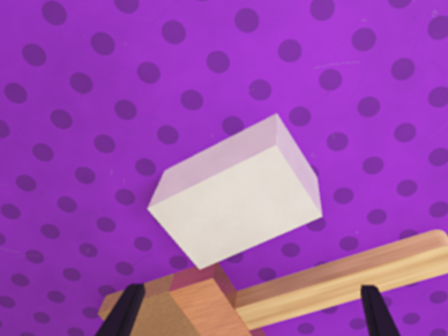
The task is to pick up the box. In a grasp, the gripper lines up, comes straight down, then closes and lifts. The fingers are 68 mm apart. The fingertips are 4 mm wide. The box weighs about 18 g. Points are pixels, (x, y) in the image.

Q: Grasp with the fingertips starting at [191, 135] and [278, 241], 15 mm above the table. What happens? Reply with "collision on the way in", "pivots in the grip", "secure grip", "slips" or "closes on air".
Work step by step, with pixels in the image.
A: Way in: clear.
The fingers overlap it by 14 mm from their tips.
Width at the pads: 38 mm
Once gripped, the pads press on it head-on.
Weight: about 18 g
Center of mass: [238, 191], 0 mm horizontally from the middle of where it's gripped
The pads can hold that.
Answer: secure grip
